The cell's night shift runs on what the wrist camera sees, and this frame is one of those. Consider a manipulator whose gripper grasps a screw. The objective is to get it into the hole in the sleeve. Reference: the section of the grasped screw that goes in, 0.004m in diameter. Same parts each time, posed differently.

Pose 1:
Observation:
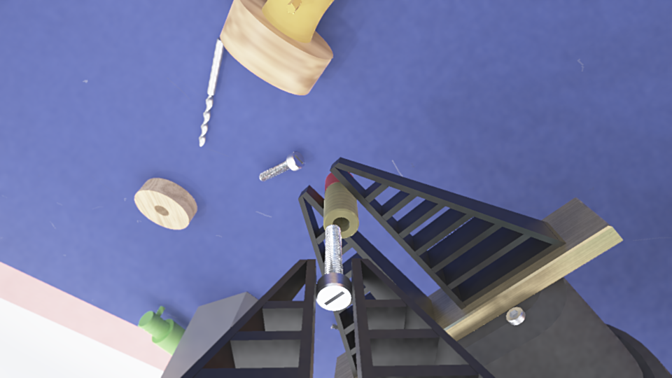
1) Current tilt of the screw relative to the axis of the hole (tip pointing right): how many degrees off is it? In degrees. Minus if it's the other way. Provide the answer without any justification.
-1
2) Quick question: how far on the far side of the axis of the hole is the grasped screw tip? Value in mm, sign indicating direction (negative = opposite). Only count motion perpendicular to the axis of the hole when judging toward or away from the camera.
0.0
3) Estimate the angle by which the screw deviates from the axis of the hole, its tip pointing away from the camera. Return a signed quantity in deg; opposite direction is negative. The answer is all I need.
-1

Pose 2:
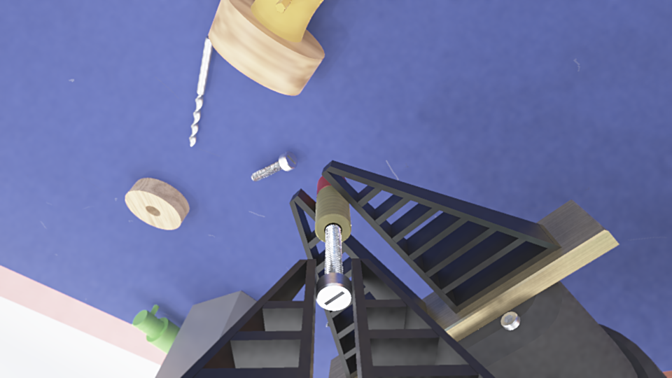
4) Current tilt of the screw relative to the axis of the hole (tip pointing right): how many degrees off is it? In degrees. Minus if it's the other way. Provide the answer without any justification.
0
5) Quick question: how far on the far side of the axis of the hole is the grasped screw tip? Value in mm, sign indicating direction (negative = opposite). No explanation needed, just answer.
0.0
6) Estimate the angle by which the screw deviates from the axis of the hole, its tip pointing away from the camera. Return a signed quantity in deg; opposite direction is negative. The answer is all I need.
0

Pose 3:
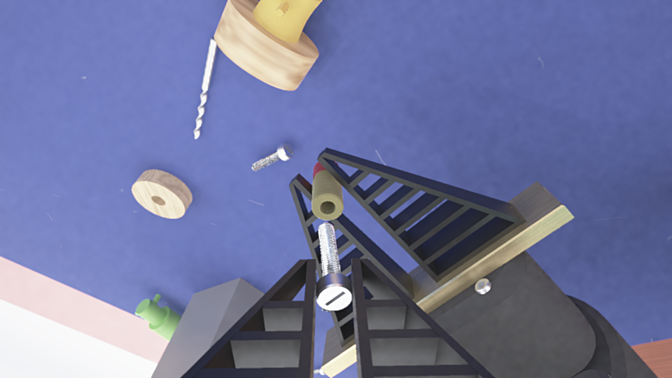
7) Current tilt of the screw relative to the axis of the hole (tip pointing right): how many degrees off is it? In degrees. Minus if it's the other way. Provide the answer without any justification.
-4
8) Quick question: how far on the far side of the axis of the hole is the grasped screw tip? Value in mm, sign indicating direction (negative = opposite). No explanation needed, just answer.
-3.6
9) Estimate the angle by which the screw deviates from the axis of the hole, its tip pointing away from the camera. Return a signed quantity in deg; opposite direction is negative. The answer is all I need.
-2

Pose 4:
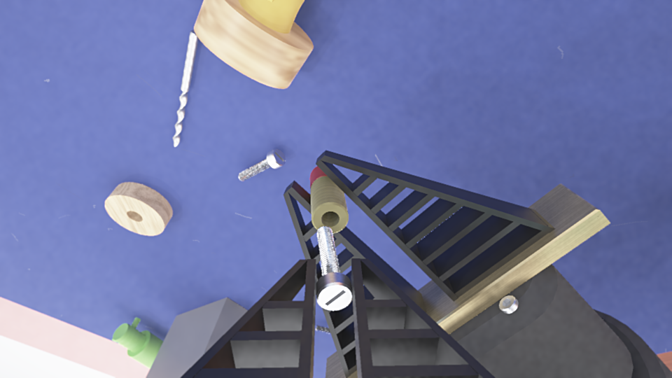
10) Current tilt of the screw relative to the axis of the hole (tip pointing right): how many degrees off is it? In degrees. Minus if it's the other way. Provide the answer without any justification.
-2
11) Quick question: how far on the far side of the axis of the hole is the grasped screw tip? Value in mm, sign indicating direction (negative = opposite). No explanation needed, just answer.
+3.6
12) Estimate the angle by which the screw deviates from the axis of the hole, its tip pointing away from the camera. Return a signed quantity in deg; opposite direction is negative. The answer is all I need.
0

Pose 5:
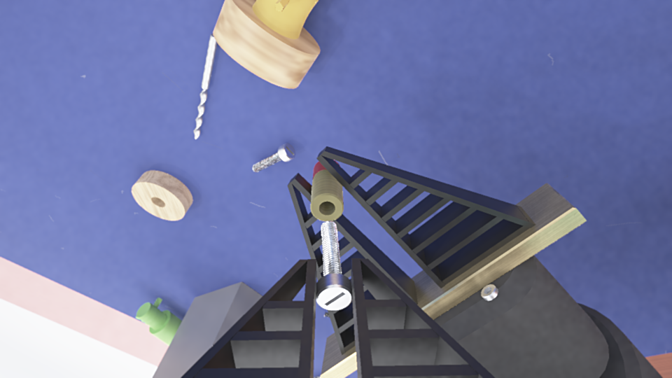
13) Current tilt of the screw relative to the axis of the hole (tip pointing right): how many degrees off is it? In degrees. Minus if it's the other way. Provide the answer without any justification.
-3
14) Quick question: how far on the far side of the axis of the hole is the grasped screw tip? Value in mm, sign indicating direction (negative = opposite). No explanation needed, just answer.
-1.6
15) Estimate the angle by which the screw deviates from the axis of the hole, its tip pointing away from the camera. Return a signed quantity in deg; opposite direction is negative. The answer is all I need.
-4

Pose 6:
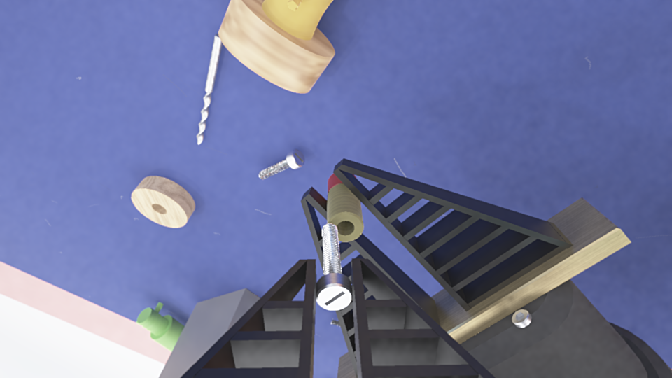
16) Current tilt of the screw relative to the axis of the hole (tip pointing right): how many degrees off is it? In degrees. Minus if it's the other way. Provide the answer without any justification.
-2
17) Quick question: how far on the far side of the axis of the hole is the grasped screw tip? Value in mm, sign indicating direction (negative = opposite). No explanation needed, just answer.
-0.2
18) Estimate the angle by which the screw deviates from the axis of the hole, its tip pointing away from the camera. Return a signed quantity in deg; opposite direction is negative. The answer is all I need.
-1

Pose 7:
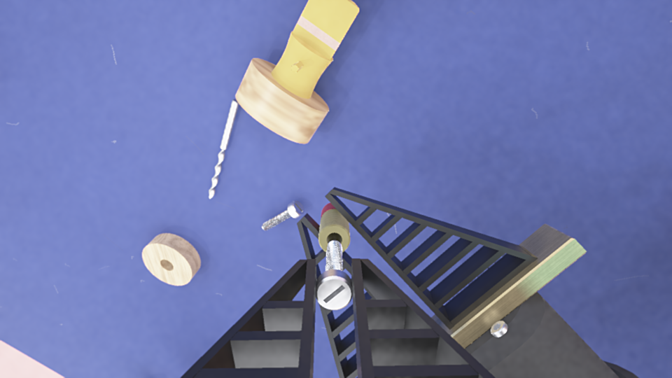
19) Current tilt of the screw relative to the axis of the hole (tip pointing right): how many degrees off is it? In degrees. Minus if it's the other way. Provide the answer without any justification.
0
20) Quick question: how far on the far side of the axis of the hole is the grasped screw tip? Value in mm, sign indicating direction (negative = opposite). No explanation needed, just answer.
-3.5
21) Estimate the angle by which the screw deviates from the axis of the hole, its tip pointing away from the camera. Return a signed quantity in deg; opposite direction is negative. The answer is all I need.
0

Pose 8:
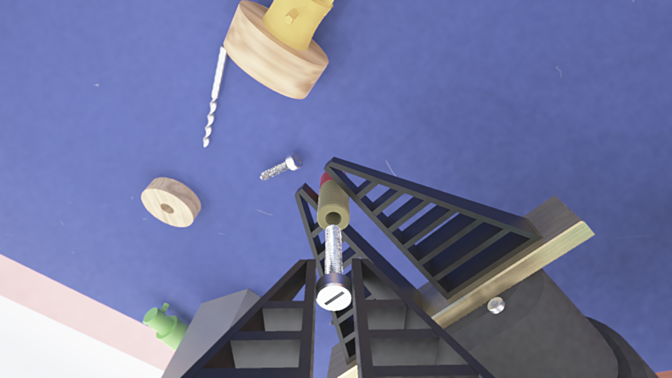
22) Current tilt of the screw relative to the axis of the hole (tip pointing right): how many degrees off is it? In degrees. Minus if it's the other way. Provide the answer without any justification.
-1
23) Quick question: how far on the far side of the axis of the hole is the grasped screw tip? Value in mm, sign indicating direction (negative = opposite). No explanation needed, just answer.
-3.1
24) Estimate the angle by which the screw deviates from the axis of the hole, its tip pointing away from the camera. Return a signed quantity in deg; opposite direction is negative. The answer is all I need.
-1
